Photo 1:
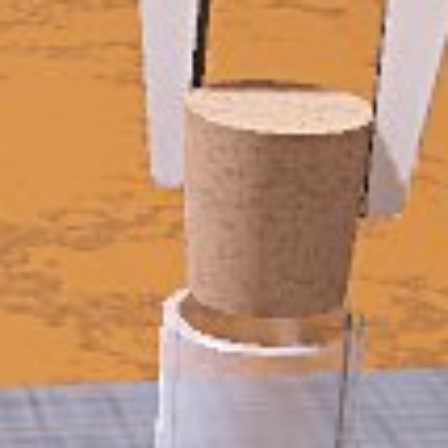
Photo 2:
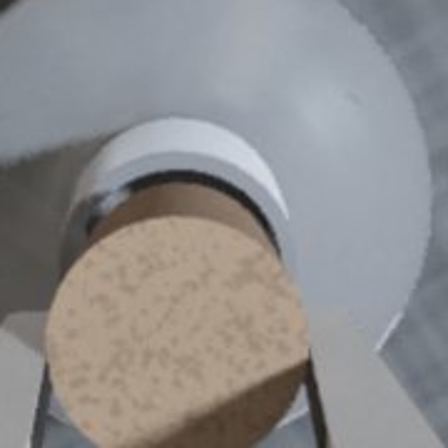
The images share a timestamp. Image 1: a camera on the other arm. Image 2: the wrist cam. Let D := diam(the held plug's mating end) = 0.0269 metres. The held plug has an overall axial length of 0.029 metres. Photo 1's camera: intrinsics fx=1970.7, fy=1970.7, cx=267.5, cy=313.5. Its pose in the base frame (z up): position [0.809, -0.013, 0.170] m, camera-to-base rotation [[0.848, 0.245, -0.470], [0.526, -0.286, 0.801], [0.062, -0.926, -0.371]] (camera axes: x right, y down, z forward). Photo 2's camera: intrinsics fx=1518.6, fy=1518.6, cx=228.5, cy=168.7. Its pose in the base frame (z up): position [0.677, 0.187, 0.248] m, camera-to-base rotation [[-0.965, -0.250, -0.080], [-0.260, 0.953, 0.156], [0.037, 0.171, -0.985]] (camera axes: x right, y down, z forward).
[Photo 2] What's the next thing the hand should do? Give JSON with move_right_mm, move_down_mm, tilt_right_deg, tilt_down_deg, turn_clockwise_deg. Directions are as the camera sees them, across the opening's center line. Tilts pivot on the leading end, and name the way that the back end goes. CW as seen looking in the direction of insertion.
{"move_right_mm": 0.0, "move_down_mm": 0.0, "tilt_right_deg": 0, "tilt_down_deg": 0, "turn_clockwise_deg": 0}
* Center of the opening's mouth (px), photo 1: (264, 313)
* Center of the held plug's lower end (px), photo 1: (266, 288)
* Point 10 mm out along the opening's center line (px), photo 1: (268, 252)
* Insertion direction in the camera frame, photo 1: [-0.06, 0.93, 0.37]
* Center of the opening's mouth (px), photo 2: (178, 271)
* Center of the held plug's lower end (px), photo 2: (178, 279)
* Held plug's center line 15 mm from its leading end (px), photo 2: (178, 310)
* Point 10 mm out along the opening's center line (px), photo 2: (178, 291)
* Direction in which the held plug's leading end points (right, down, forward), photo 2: [-0.03, -0.17, 0.98]
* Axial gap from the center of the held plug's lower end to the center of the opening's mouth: 4.1 mm
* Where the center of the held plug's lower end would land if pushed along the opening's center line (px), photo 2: (178, 272)
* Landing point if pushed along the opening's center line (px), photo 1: (264, 313)
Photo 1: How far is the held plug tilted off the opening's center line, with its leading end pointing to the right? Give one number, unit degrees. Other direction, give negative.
0
